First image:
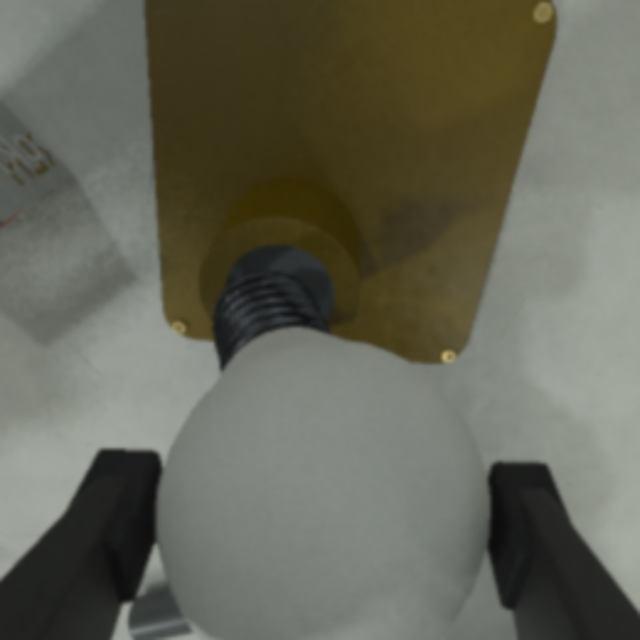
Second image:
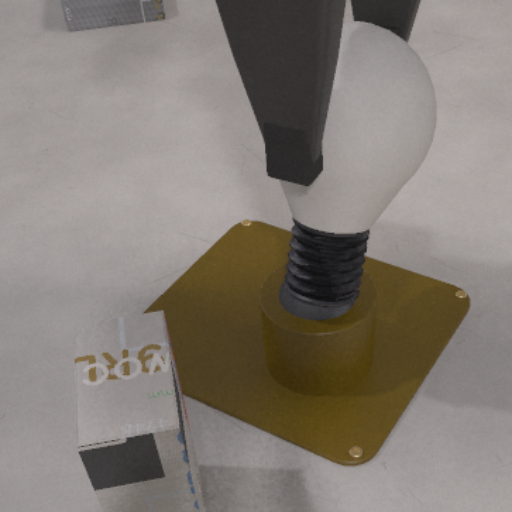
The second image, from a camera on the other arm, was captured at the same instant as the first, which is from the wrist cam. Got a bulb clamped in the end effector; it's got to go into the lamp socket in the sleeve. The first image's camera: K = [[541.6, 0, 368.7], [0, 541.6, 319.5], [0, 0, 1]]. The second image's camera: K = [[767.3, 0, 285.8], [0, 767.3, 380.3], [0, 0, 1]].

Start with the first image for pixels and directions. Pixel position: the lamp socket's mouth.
x=280, y=295

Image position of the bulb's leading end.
x=264, y=314

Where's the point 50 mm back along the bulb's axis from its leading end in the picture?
x=315, y=465

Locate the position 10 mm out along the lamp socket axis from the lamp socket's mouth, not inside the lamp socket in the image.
x=275, y=315

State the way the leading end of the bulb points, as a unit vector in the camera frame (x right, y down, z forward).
[-0.33, -0.53, 0.78]

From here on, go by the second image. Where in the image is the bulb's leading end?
x=321, y=291

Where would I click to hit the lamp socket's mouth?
x=317, y=293

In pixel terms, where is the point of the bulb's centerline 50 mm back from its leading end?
x=344, y=142

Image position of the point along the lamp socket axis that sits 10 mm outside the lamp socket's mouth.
x=317, y=270

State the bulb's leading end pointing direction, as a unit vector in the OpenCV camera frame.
[-0.11, 0.84, 0.53]

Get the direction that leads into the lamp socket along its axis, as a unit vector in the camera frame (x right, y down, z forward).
[0.05, 0.67, 0.74]

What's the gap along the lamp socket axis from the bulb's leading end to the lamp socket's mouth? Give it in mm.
4.7 mm

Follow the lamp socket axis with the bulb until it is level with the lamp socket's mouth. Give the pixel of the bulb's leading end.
x=321, y=301

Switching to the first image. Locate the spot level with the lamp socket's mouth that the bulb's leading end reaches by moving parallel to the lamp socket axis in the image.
x=266, y=304

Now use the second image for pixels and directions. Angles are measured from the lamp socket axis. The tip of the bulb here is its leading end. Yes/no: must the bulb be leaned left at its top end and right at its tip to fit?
yes

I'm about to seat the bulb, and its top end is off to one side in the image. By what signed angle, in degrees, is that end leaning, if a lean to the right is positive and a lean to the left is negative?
9°

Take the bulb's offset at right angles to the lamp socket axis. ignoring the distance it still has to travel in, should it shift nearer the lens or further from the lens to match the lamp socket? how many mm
further from the lens, 4.4 mm

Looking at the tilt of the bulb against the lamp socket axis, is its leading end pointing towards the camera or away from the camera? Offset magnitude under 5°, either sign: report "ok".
Towards

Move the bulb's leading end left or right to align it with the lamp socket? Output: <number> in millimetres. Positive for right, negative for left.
-1.1
